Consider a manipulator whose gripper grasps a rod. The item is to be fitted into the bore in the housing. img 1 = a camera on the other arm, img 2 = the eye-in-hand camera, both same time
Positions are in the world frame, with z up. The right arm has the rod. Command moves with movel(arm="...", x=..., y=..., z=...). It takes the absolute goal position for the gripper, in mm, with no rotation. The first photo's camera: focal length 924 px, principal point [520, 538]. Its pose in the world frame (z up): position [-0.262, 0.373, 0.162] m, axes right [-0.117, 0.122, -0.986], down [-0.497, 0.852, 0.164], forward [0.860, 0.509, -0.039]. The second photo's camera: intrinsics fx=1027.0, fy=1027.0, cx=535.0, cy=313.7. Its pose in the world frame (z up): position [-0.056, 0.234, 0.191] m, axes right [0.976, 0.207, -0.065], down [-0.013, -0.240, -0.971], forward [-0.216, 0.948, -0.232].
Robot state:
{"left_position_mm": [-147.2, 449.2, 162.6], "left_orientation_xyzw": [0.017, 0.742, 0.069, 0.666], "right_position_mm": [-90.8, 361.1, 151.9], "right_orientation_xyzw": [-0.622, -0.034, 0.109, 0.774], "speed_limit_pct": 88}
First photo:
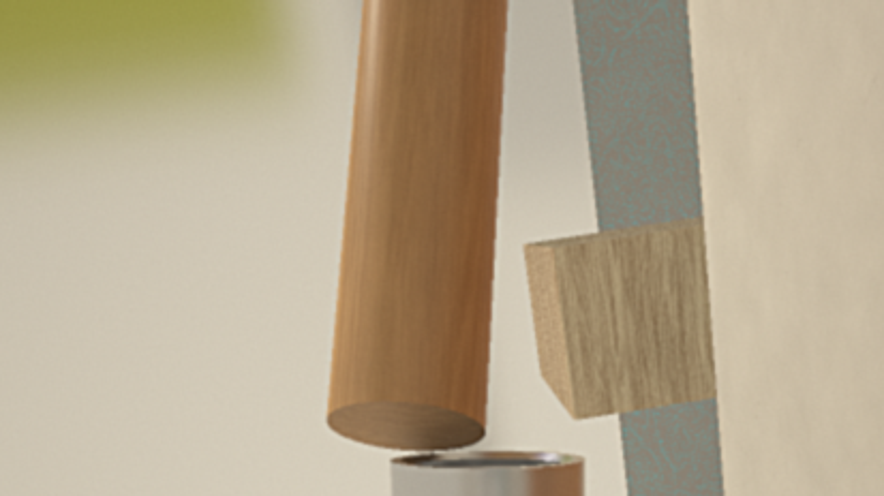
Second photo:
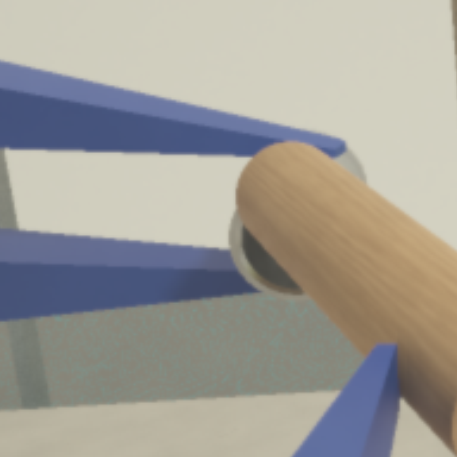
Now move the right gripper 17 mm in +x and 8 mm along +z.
movel(arm="right", x=-73.8, y=361.1, z=159.9)

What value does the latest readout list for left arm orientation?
[0.017, 0.742, 0.069, 0.666]
